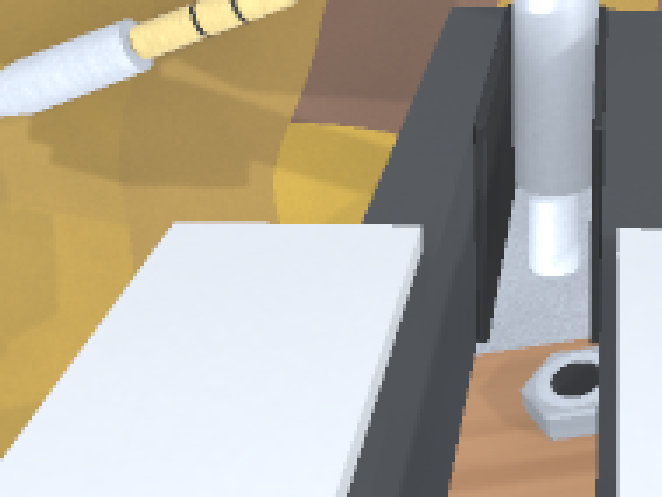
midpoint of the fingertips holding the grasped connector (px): (557, 94)
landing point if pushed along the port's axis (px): (579, 382)
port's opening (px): (577, 379)
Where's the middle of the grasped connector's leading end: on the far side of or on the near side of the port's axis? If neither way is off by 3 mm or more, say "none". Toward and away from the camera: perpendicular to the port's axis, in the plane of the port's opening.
none
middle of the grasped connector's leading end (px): (554, 270)
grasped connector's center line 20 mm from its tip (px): (555, 99)
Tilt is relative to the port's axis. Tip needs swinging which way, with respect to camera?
Away from the camera.
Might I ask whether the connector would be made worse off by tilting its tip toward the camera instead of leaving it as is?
Yes
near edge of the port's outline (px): (580, 396)
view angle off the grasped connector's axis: 61°
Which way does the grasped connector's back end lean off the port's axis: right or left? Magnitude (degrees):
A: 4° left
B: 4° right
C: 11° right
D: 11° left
C
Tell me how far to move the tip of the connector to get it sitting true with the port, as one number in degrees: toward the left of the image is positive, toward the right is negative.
-11°
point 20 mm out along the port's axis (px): (543, 231)
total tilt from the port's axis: 12°
